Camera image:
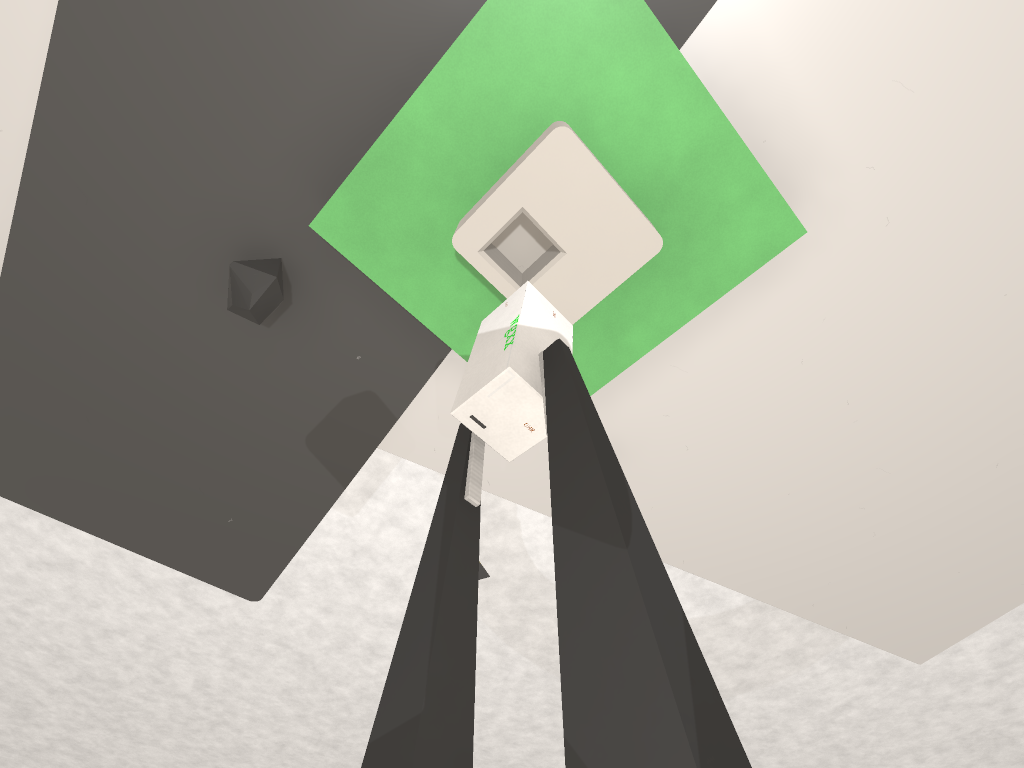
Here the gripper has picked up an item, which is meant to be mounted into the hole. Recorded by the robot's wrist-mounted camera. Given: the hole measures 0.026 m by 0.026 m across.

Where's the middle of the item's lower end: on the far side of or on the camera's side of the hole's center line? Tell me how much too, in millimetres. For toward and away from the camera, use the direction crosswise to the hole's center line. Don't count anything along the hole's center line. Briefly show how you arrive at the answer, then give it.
Tip at [527, 323], hole at [521, 252]
Gap along the axis ≈ 72.6 mm
Pushed straight in, it lands at [528, 258]
Its miss has a component of 5.4 px away from the camera
Scale that way ≈ 2.07 px/mm
Offset = 5.4 / 2.07 = 2.6 mm
Answer: far side, 2.6 mm
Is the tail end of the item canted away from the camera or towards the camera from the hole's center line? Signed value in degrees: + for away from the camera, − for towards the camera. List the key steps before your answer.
If it were straight, the item would be seen about 25° from end-on
It's seen about 28° from end-on
Its tail end leans 28 - 25 = 3° away from the camera, so its tip points towards the camera
Answer: 3
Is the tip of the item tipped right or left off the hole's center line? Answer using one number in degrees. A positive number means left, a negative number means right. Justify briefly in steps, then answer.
Tip at [527, 323]
50 mm back along its center line: [511, 405]
If it were straight, that would be at [525, 399]
The difference has a component of 13.8 px left
At about 3.6 px/mm, that's 13.8 / 3.6 = 3.8 mm
Its tail end leans asin(3.8 / 50) = 4° that way, so its tip points right
Answer: -4
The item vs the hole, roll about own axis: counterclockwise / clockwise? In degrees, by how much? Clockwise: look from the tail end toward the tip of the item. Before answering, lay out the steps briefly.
Across its tip, its midline runs from [505, 301] to [548, 343]
Matched to the hole, that would run from [505, 301] to [548, 343]
So it's rolled about 0°
Answer: 0 deg
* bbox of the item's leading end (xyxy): [483, 281, 571, 360]
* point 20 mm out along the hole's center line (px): [521, 266]
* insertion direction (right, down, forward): [0.03, -0.52, 0.85]
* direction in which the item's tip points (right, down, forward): [0.11, -0.56, 0.82]
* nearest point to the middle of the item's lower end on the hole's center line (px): [518, 315]
